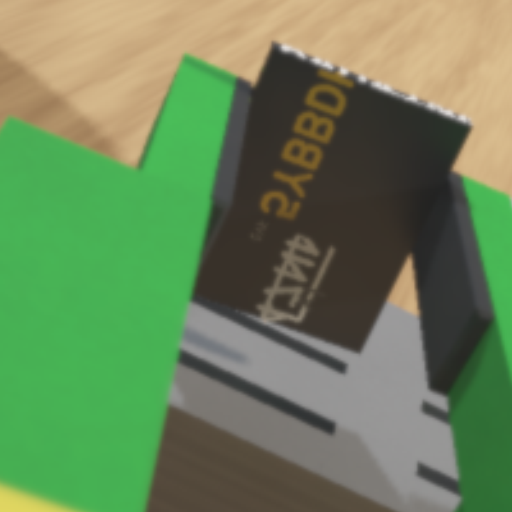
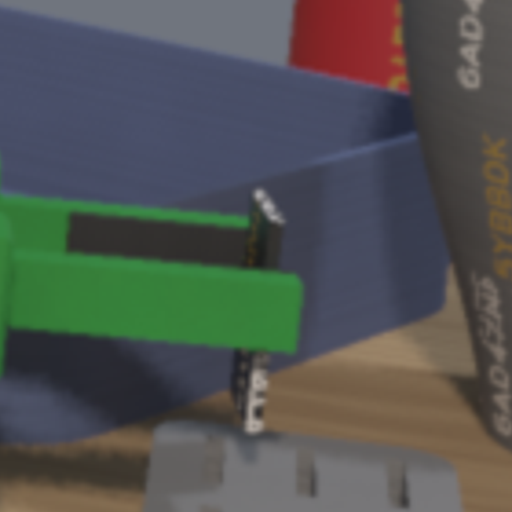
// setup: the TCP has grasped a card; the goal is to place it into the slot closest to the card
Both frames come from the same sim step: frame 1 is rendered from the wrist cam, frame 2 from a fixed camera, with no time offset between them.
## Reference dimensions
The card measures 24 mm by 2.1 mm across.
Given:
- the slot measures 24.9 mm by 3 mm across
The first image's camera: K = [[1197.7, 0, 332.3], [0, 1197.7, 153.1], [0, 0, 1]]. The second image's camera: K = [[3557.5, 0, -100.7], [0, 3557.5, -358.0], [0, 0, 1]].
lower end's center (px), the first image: (267, 317)
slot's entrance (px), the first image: (240, 384)
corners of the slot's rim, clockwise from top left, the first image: (148, 333), (336, 422), (333, 436), (142, 345)
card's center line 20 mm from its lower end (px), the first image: (331, 175)
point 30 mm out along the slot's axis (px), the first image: (350, 176)
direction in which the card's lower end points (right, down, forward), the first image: [-0.39, 0.85, 0.35]
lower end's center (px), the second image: (244, 413)
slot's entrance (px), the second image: (214, 459)
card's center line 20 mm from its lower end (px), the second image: (258, 283)
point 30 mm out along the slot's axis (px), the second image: (234, 266)
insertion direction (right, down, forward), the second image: [-0.10, 0.99, 0.07]
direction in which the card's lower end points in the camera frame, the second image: [-0.11, 0.99, 0.03]
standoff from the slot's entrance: 7.5 mm
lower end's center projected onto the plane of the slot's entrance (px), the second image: (239, 461)
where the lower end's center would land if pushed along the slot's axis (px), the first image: (241, 366)

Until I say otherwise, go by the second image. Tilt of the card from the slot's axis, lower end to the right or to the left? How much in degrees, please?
0°

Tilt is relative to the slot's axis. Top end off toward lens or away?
away

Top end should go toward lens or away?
toward

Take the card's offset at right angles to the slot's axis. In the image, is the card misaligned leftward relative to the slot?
No

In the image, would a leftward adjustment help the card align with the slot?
Yes

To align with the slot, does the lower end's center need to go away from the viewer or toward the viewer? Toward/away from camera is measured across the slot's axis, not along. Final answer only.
toward

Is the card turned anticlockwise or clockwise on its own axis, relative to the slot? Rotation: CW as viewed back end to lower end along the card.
anticlockwise

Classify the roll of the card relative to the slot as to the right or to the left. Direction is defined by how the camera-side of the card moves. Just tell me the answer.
right
